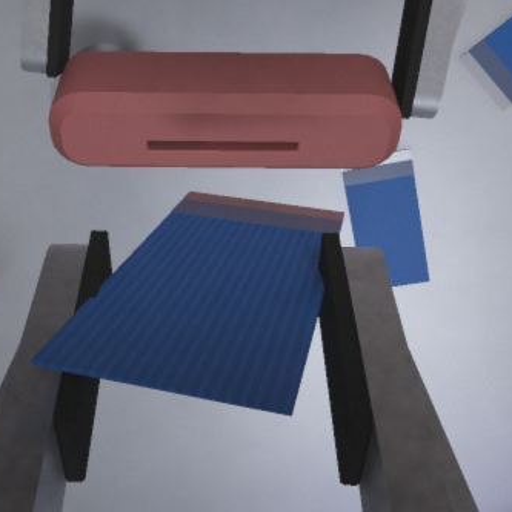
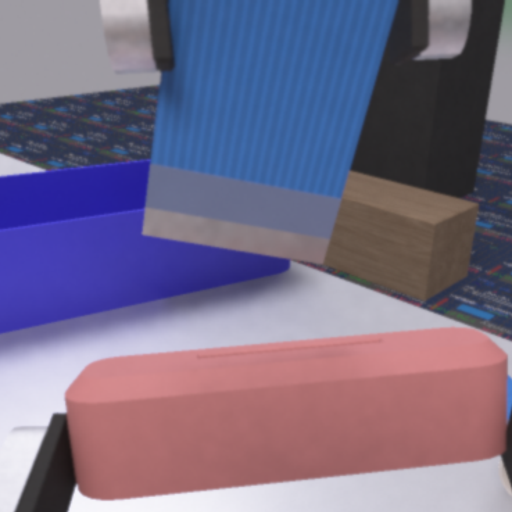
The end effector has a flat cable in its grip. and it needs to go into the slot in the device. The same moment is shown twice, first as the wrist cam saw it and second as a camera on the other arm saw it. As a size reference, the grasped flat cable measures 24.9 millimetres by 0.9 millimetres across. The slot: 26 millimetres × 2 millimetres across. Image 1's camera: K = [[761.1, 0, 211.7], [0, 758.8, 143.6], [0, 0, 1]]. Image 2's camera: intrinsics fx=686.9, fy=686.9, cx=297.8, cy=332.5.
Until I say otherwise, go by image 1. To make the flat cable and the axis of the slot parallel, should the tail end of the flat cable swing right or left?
Right

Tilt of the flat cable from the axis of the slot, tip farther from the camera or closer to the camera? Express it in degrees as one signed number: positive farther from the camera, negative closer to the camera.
24

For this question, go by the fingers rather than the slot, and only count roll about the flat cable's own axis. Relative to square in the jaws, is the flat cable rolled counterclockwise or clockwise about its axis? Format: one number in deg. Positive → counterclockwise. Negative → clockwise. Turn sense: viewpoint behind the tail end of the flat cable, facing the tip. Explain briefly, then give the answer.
Across its tip, its midline runs from [191, 193] to [343, 214]
Square in the fingers, that would run from [190, 197] to [343, 210]
So it's rolled about 3° clockwise
Answer: -3
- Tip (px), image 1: [265, 204]
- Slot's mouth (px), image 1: [222, 147]
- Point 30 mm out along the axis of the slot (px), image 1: [222, 275]
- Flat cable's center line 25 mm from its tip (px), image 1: [229, 263]
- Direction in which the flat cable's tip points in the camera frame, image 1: [0.25, -0.23, 0.94]
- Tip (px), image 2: [234, 248]
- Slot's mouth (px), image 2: [290, 347]
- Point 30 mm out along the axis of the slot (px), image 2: [276, 129]
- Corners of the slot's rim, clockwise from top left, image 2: [199, 354], [378, 338], [381, 341], [199, 357]
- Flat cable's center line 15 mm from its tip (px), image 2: [255, 143]
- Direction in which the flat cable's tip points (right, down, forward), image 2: [-0.23, 0.80, 0.55]
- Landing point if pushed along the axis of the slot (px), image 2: [243, 352]
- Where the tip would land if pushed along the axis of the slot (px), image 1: [261, 147]

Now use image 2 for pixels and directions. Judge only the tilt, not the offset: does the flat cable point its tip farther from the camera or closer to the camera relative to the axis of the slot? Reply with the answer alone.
Farther

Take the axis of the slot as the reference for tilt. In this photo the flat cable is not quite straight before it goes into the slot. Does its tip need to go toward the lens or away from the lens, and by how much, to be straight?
Toward the lens, 23°
